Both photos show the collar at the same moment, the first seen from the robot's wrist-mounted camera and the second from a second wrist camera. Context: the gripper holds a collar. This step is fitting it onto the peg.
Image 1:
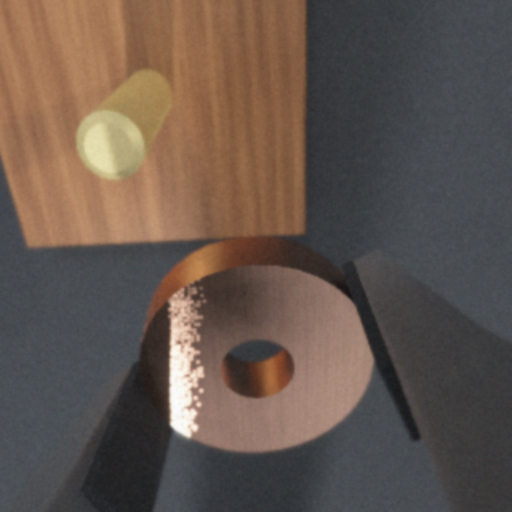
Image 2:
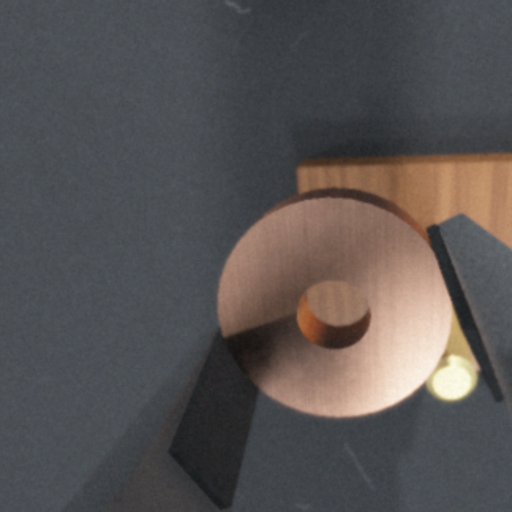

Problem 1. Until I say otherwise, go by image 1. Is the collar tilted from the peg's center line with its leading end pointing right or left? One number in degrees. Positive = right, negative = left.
-1
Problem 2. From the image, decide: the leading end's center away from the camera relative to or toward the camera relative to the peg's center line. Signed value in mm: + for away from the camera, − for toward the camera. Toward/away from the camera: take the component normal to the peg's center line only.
24
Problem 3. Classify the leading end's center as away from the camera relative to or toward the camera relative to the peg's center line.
Away
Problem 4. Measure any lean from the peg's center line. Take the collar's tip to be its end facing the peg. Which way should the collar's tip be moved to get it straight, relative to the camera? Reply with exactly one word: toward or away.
away
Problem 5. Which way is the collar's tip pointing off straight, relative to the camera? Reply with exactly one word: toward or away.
toward
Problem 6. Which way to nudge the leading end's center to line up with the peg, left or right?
Left
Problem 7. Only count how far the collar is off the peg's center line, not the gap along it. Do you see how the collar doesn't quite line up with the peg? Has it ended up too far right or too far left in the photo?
It's ended up too far right.
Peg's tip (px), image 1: (109, 148)
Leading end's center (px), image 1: (255, 335)
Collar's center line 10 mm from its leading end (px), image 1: (257, 364)
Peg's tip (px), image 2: (451, 382)
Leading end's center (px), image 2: (338, 294)
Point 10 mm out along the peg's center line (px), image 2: (457, 403)
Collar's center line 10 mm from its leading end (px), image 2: (334, 312)
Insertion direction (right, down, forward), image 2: [0.03, -0.41, 0.91]
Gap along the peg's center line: 20 mm
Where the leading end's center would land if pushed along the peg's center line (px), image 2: (343, 263)
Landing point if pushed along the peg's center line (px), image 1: (252, 290)
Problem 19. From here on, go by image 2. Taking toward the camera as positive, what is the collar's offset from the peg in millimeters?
35 mm
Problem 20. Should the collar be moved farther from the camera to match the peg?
Yes
